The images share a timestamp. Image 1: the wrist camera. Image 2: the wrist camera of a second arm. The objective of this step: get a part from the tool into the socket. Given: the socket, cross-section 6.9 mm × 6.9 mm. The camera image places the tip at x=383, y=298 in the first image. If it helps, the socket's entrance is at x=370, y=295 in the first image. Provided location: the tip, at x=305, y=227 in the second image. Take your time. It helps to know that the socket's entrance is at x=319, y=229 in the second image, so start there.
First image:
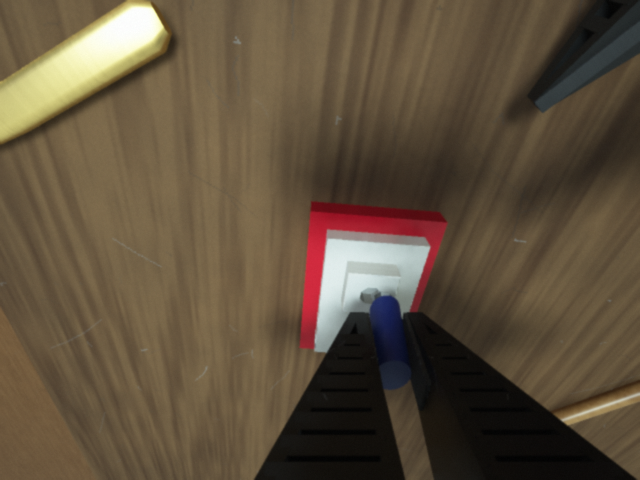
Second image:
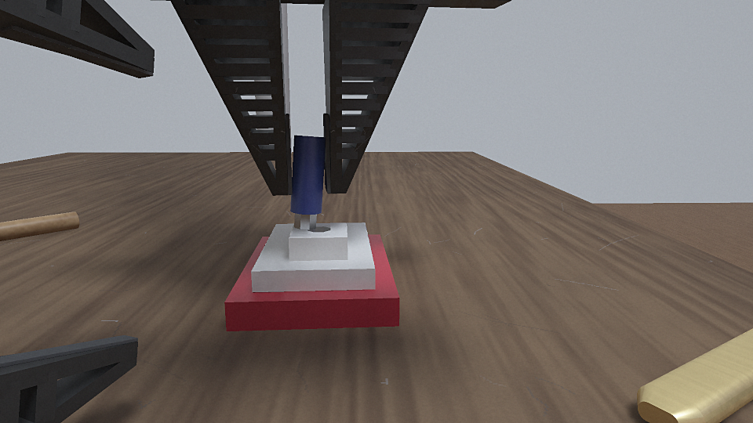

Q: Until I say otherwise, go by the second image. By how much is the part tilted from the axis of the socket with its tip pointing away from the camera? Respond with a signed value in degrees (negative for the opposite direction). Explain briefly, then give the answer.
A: If it were straight, the part would be seen about 76° from end-on
It's seen about 80° from end-on
Its back end leans 80 - 76 = 4° away from the camera, so its tip points toward the camera
So: -4
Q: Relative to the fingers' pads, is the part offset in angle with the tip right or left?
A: Left
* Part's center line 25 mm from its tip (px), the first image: x=391, y=366
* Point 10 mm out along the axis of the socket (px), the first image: x=375, y=318
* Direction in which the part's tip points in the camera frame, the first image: [0.09, -0.56, 0.82]
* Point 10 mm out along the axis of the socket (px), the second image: x=318, y=197
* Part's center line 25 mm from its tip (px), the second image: x=309, y=145
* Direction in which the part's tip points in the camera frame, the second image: [-0.07, 0.99, 0.14]
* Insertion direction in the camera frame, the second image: [0.00, 0.98, 0.21]
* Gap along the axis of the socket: 0.5 mm
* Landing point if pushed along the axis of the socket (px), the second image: x=305, y=229
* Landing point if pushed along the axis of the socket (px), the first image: x=382, y=297
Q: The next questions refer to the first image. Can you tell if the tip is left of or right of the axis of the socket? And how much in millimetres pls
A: Right, 3.9 mm
